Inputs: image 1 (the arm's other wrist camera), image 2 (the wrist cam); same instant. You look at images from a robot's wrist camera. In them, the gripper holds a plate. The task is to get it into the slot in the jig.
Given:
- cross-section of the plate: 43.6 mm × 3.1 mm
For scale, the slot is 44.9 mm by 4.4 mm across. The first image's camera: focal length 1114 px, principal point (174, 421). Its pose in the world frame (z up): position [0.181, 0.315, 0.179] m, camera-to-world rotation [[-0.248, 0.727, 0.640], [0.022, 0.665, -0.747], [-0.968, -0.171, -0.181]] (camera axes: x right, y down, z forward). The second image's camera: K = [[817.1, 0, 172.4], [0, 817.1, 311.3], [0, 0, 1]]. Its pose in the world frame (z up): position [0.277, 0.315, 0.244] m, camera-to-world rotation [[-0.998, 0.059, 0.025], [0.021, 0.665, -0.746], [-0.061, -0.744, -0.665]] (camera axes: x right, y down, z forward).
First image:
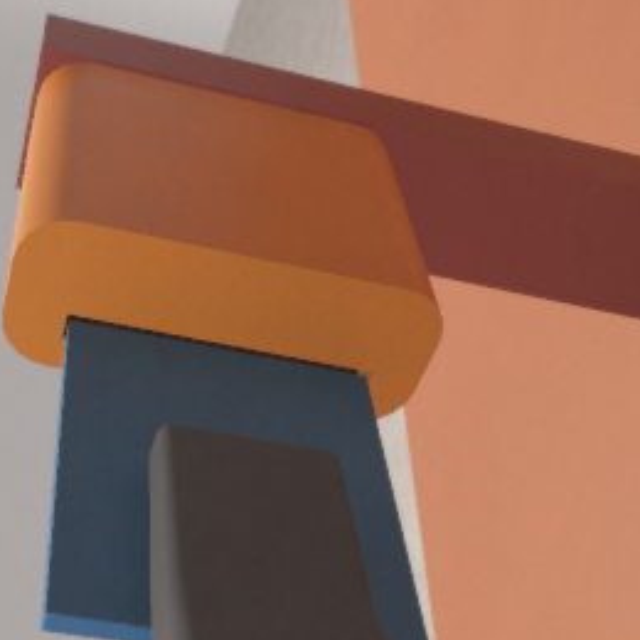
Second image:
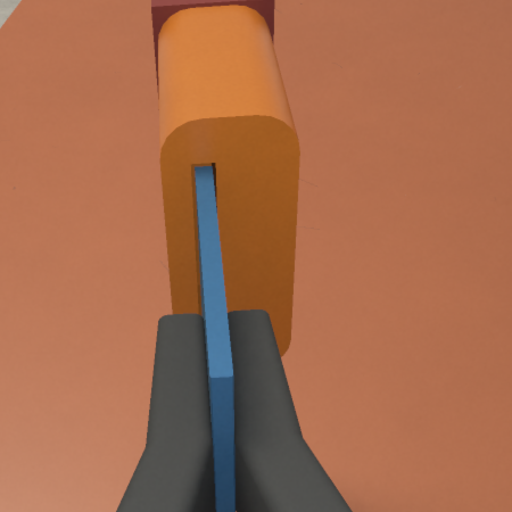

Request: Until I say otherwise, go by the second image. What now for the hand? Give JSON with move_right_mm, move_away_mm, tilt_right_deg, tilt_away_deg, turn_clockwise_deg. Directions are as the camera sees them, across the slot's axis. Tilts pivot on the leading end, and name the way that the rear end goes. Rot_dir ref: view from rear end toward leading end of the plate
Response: {"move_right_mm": 0.0, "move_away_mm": 0.3, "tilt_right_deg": 0, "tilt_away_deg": 0, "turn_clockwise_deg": 0}
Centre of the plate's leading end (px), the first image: (218, 356)
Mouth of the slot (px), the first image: (220, 355)
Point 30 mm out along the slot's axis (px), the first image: (233, 508)
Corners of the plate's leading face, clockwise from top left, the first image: (69, 318), (366, 375), (358, 391), (65, 336)
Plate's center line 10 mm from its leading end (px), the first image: (222, 402)
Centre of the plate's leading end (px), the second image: (207, 262)
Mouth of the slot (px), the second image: (207, 263)
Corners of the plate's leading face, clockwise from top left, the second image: (194, 166), (212, 165), (218, 343), (203, 344)
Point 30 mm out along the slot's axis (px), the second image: (216, 375)
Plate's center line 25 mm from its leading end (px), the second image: (214, 353)
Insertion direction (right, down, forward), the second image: [-0.02, -0.67, 0.75]
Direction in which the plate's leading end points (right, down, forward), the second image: [-0.02, -0.67, 0.75]
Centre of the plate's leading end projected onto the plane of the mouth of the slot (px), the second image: (207, 262)
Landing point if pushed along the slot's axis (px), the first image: (218, 355)
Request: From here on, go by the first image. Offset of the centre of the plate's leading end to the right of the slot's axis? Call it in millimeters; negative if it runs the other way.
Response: 0
